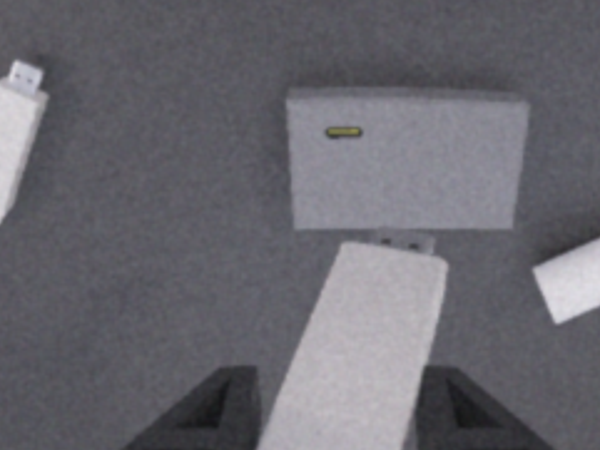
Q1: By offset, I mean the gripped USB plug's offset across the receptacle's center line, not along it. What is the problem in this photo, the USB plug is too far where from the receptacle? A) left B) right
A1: B
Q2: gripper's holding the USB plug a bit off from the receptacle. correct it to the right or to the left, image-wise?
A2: to the left
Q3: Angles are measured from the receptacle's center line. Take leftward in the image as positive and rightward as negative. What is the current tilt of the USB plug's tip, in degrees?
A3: -16.9°
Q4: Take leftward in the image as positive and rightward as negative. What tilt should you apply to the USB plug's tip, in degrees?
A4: 16.9°
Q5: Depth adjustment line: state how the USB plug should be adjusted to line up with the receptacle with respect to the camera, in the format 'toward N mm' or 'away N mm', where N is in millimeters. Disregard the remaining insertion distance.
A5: away 7 mm
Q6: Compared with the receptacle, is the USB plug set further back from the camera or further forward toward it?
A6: Further forward
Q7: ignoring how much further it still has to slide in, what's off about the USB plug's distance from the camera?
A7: it's too close
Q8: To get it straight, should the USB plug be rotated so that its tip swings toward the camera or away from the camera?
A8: Away from the camera
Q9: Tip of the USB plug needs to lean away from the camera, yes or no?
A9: Yes
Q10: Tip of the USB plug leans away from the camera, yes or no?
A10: No
